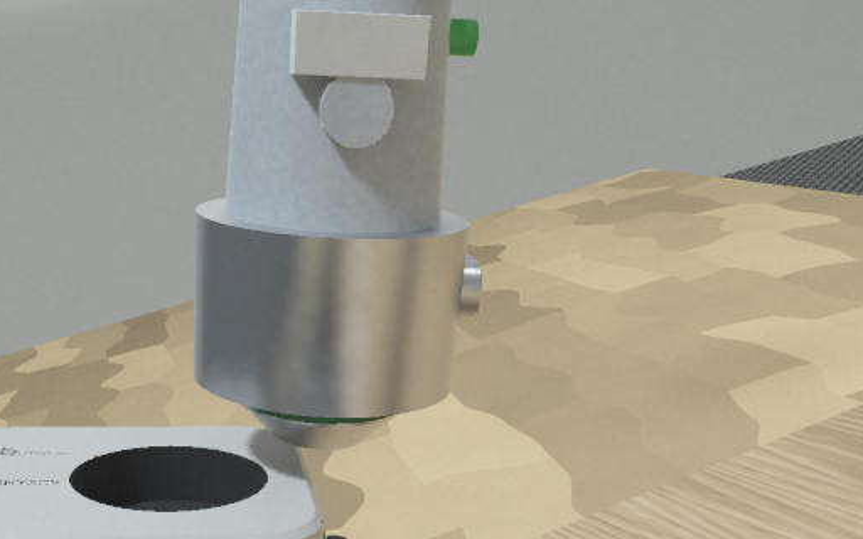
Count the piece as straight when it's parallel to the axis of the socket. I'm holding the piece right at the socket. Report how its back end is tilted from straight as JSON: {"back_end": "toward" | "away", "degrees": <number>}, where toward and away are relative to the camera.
{"back_end": "toward", "degrees": 2}

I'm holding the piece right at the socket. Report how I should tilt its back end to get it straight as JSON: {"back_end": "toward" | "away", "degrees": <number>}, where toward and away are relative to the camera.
{"back_end": "away", "degrees": 2}

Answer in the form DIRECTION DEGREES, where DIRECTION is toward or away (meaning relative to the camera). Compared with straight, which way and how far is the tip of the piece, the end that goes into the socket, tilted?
away 2

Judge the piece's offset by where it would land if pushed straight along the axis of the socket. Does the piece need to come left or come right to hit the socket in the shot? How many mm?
Left, 16.1 mm

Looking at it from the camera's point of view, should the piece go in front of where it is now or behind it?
front
